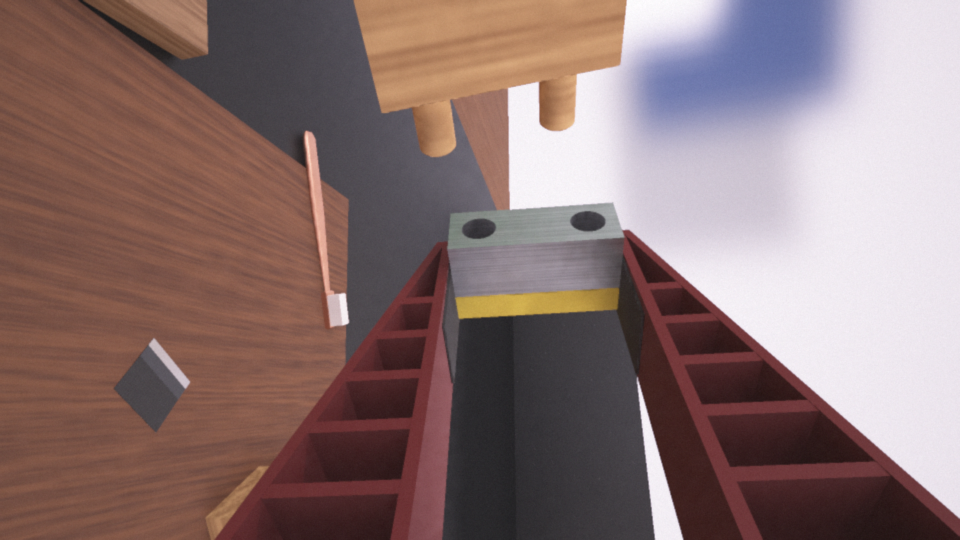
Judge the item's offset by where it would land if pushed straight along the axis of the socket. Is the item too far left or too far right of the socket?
left
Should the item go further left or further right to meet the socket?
right
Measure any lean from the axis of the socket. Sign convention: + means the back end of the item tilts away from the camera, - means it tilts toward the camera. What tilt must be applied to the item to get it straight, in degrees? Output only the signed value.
+7
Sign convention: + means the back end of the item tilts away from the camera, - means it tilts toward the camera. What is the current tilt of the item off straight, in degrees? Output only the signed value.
-7
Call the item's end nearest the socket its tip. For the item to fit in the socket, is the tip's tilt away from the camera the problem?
Yes
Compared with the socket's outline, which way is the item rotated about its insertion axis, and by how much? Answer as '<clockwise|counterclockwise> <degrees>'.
counterclockwise 13
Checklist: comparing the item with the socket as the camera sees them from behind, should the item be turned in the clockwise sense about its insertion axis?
Yes
